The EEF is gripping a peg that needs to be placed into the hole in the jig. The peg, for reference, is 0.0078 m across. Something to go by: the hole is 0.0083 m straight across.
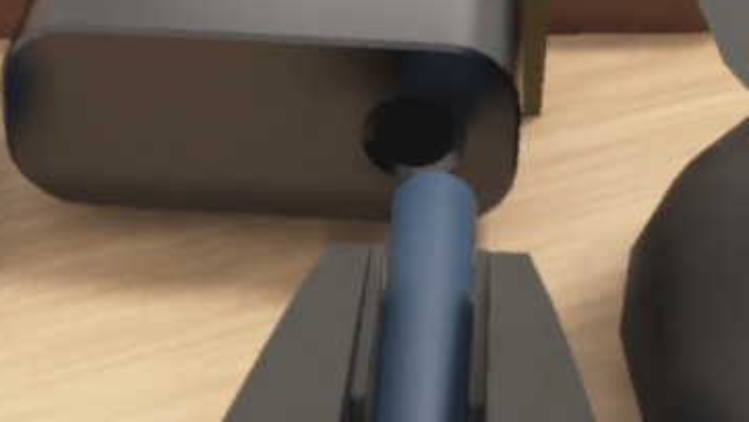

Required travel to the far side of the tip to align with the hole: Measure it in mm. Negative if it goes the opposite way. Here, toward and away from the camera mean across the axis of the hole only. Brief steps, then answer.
Tip at [435, 201], hole at [413, 137]
Gap along the axis ≈ 7.6 mm
Pushed straight in, it lands at [438, 153]
Its miss has a component of 14.0 px to the far side
Scale that way ≈ 8.6 px/mm
Offset = 14.0 / 8.6 = 1.6 mm
Answer: -1.6

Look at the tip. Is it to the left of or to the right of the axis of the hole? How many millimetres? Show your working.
Tip at [435, 201], hole at [413, 137]
Gap along the axis ≈ 7.6 mm
Pushed straight in, it lands at [438, 153]
Its miss has a component of 26.5 px right
Scale that way ≈ 10.47 px/mm
Offset = 26.5 / 10.47 = 2.5 mm
Answer: Right, 2.5 mm

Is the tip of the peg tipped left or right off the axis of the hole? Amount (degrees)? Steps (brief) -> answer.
Tip at [435, 201]
20 mm back along its center line: [425, 341]
If it were straight, that would be at [424, 341]
The difference has a component of 0.5 px right
At about 11.87 px/mm, that's 0.5 / 11.87 = 0.0 mm
Its rear end leans asin(0.0 / 20) = 0° that way
Answer: 0°
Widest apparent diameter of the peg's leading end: 67 px
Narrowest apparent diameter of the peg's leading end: 53 px
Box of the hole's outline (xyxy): [370, 101, 456, 172]
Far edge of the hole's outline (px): [410, 172]
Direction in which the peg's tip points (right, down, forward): [0.05, -0.60, 0.80]
